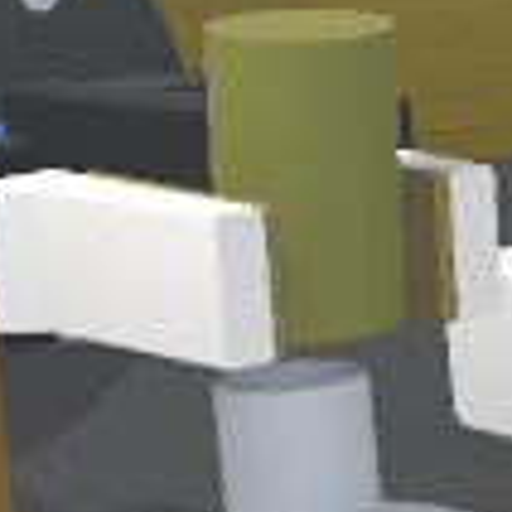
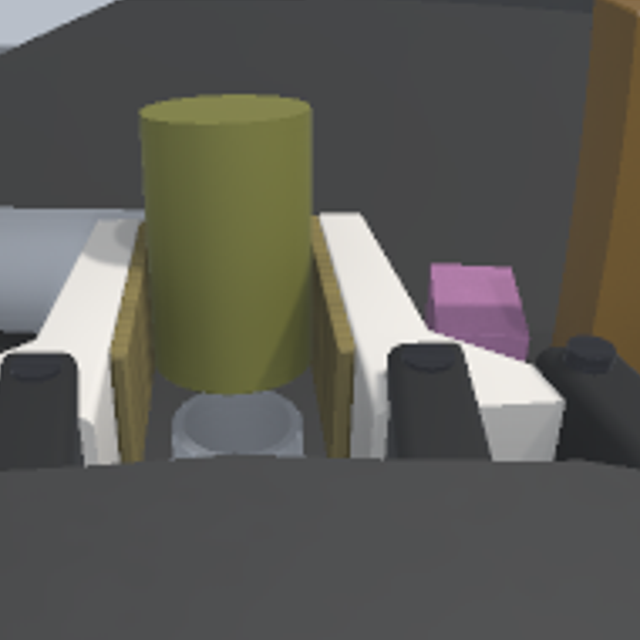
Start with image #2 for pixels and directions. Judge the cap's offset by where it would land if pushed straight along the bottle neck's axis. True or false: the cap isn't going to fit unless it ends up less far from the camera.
True

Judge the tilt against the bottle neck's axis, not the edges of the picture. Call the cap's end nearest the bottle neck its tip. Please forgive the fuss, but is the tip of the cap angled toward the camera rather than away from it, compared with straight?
Yes

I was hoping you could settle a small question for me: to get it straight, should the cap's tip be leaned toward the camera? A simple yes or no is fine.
No

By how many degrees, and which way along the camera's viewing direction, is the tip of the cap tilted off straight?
6.0° toward the camera
